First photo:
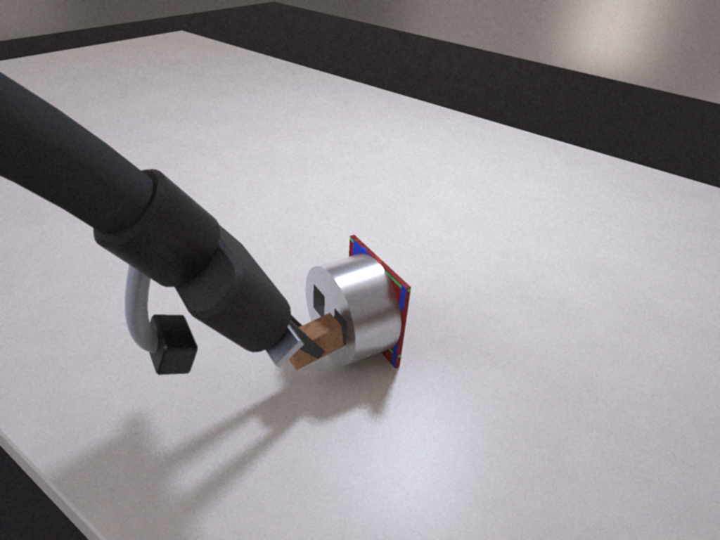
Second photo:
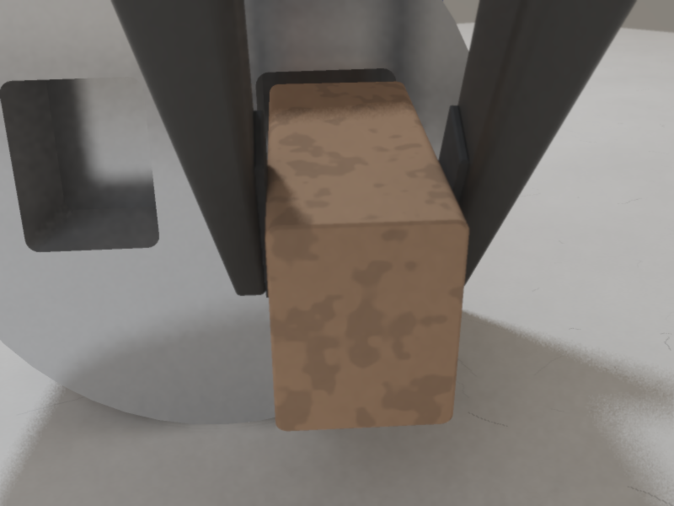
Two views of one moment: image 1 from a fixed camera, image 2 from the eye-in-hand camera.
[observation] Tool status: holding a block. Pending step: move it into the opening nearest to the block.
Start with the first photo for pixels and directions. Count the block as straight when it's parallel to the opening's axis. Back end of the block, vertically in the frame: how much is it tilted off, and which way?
7°, down
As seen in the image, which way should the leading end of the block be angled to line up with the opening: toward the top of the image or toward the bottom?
bottom
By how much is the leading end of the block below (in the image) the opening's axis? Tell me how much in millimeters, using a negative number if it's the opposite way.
+1
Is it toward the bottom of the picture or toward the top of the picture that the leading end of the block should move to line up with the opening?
up
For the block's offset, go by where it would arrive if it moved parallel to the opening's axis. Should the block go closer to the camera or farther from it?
Farther
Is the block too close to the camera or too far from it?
Too close
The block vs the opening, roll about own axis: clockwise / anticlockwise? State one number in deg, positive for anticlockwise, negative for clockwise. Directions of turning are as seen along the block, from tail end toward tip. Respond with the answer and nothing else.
-1
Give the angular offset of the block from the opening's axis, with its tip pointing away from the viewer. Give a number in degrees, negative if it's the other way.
-6
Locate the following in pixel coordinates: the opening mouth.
(340, 327)
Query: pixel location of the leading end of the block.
(336, 329)
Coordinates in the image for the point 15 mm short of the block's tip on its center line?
(321, 337)
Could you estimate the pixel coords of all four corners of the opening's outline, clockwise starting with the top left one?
(334, 307), (347, 322), (345, 346), (333, 331)
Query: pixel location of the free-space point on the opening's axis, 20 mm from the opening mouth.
(318, 334)
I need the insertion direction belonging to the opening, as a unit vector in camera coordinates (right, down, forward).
[0.85, -0.26, 0.46]
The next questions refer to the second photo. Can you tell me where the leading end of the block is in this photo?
(337, 164)
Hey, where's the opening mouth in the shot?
(328, 158)
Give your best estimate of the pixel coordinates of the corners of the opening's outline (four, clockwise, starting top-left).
(254, 72), (396, 67), (396, 237), (265, 243)
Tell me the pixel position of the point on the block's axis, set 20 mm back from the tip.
(348, 225)
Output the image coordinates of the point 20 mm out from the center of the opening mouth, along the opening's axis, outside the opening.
(334, 194)
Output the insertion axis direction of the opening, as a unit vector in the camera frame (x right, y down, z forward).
[-0.05, -0.35, 0.94]
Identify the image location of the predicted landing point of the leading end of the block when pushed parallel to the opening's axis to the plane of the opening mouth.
(336, 158)
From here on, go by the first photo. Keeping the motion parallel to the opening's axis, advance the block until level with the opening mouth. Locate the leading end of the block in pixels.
(340, 328)
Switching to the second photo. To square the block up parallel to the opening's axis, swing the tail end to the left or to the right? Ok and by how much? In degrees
1° left
